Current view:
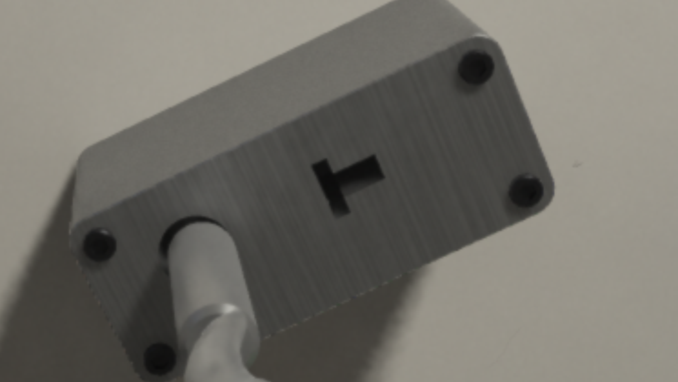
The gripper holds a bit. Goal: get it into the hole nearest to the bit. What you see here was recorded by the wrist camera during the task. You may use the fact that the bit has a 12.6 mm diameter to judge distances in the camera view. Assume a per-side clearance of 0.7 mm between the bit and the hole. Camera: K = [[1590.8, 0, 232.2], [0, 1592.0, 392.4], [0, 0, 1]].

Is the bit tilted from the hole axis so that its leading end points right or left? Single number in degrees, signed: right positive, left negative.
-1
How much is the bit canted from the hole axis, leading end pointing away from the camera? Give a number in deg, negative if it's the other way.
2
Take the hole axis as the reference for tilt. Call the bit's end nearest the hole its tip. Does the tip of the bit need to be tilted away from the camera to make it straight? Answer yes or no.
no
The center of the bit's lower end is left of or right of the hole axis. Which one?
right
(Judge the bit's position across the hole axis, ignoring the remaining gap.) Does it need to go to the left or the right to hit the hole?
left
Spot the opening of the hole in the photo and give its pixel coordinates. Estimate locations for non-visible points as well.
[196, 252]
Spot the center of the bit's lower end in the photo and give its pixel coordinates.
[201, 254]
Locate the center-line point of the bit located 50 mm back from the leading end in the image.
[218, 339]
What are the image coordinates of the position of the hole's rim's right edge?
[233, 246]
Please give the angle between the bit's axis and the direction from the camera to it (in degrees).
15°
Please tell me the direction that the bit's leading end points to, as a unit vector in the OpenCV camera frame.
[-0.07, -0.34, 0.94]
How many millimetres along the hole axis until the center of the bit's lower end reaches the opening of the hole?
2 mm
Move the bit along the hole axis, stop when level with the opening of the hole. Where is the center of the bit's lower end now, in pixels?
[201, 250]
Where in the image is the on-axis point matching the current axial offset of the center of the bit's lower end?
[196, 256]
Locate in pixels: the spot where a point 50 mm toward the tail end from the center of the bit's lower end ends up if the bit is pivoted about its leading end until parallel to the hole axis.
[216, 352]
